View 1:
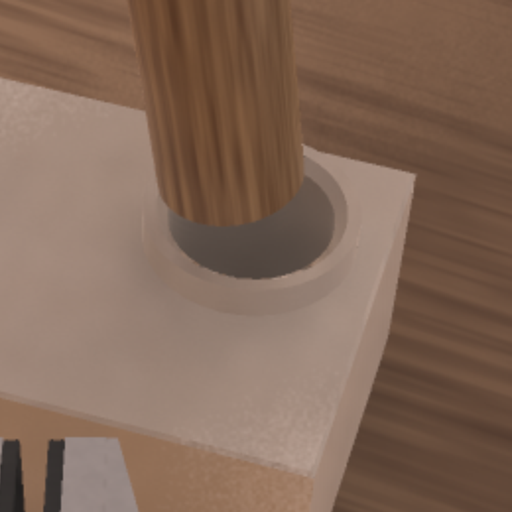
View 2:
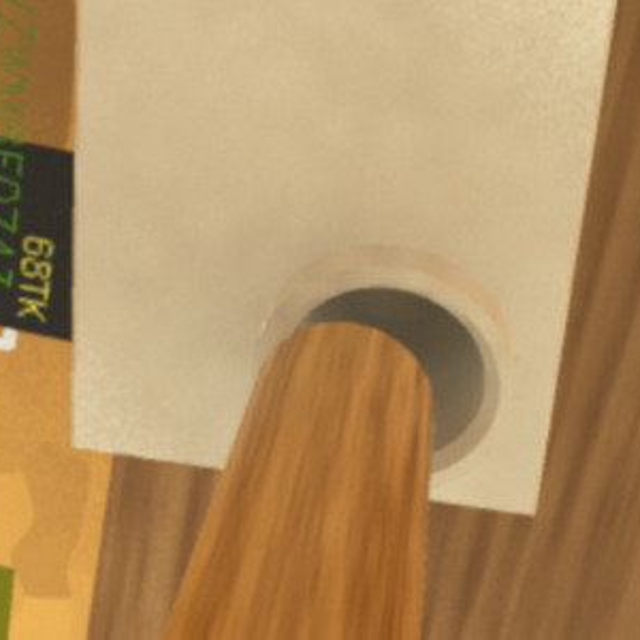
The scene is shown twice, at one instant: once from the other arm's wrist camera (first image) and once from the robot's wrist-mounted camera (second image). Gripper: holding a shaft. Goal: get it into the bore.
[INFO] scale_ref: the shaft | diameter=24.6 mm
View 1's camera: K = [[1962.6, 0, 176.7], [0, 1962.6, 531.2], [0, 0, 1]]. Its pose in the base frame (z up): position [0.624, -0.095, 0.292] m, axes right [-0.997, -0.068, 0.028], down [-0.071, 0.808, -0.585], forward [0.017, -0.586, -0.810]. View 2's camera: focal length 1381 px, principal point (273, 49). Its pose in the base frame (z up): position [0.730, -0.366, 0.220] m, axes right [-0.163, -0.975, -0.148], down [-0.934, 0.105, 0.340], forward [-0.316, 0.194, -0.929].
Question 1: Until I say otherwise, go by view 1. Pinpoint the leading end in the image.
(230, 174)
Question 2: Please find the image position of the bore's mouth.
(252, 209)
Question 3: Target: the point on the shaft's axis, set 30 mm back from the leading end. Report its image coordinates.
(212, 27)
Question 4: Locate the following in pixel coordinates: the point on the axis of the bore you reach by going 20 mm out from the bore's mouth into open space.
(259, 121)
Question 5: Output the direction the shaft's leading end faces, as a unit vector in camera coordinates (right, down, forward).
[0.12, 0.61, 0.78]
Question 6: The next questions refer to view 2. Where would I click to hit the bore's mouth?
(382, 383)
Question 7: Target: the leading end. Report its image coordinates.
(343, 407)
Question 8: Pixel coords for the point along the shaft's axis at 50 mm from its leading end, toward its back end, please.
(295, 633)
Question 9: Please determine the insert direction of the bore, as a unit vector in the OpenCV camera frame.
[0.15, -0.34, 0.93]
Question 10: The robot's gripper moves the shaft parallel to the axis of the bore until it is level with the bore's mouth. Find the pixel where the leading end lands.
(351, 360)
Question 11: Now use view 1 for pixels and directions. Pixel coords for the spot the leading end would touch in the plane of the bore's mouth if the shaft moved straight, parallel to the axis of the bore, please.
(227, 224)
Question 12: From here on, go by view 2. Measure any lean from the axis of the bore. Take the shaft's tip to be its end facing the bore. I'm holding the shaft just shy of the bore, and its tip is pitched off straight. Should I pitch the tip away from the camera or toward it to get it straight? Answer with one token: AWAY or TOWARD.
TOWARD
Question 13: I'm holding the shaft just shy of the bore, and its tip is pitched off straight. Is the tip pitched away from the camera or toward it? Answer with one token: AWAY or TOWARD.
AWAY
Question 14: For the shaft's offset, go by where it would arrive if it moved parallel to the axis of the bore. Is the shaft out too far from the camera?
No
